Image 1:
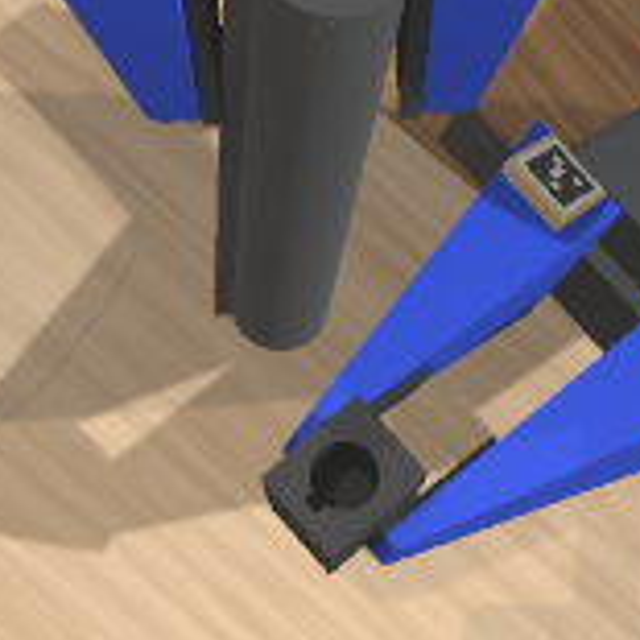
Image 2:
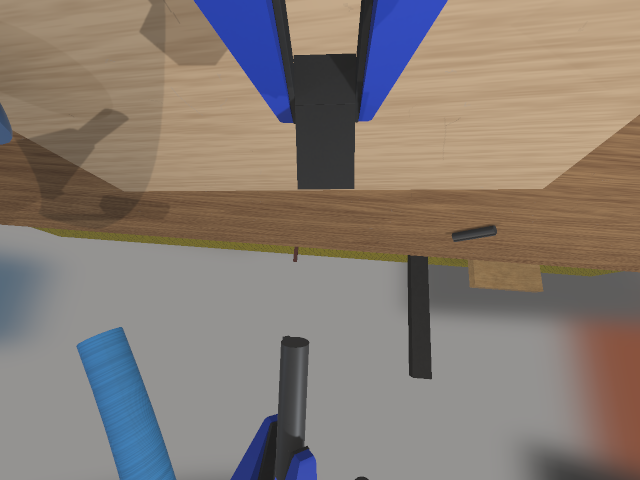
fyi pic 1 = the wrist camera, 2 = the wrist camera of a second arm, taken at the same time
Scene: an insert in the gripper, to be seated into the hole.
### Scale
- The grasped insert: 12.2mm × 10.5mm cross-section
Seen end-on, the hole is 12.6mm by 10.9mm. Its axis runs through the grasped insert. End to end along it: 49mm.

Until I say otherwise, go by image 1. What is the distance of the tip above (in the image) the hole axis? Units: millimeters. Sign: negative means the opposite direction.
+9

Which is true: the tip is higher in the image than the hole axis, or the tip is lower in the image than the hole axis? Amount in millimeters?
9 mm higher

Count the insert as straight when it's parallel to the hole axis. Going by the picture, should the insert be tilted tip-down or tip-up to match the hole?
tip-up

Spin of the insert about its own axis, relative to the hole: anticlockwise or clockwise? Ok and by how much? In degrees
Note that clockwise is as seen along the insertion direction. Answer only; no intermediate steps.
39.7° clockwise

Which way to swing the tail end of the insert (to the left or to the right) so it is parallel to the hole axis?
Left

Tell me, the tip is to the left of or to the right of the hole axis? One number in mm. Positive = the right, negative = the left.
-8

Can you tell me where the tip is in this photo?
(279, 305)

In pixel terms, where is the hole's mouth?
(344, 475)

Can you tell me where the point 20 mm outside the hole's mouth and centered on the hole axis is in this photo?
(346, 452)

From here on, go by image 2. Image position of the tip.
(295, 342)

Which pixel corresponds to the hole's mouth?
(326, 188)

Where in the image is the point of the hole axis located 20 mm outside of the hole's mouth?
(326, 247)

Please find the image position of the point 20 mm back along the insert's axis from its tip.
(292, 395)

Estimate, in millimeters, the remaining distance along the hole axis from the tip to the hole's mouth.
56 mm

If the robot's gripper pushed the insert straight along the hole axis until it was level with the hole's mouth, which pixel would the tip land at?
(289, 188)

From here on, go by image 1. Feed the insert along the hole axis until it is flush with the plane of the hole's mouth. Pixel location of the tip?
(293, 417)
